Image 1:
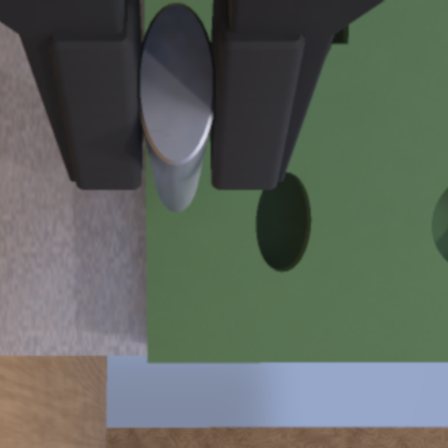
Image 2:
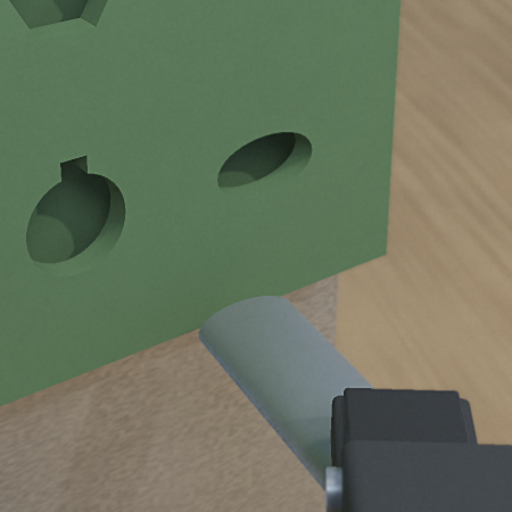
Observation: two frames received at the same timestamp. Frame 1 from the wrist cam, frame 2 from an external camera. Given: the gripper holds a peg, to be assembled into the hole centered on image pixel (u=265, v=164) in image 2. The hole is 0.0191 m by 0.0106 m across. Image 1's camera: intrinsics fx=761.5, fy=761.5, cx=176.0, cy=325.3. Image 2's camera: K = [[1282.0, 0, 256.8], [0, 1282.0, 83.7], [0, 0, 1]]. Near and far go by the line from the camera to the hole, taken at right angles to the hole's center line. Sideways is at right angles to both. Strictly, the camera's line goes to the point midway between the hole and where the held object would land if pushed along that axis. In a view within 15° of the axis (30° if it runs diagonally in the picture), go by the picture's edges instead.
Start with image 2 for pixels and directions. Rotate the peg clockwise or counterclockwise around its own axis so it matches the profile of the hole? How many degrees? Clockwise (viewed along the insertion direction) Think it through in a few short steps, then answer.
Across its leading end, its midline runs from (198, 333) to (290, 307)
Matched to the hole, that would run from (198, 333) to (290, 307)
So it's rolled about 0°
Answer: 0°

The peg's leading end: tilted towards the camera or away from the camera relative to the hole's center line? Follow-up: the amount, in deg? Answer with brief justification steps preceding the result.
Leading end at (245, 320)
20 mm back along its center line: (307, 389)
If it were straight, that would be at (323, 382)
The difference has a component of 8.4 px towards the camera
At about 4.31 px/mm, that's 8.4 / 4.31 = 1.9 mm
Its tail end leans asin(1.9 / 20) = 5° that way, so its leading end points away from the camera
Answer: Away, 5°

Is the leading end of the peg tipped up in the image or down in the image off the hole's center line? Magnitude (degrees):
Up, 6°

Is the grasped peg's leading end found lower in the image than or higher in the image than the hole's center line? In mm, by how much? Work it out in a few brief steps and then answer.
Leading end at (245, 320), hole at (265, 164)
Gap along the axis ≈ 9.4 mm
Pushed straight in, it lands at (211, 293)
Its miss has a component of 136.6 px down in the image
Scale that way ≈ 6.15 px/mm
Offset = 136.6 / 6.15 = 22.2 mm
Answer: Lower, 22.2 mm
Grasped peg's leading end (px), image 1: (176, 164)
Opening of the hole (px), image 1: (283, 222)
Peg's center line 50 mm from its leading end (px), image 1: (176, 96)
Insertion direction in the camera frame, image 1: [-0.01, -0.20, 0.98]
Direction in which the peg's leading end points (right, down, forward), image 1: [0.00, -0.06, 1.00]
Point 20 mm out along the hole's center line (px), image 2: (344, 214)
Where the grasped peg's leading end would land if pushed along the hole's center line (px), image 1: (176, 165)
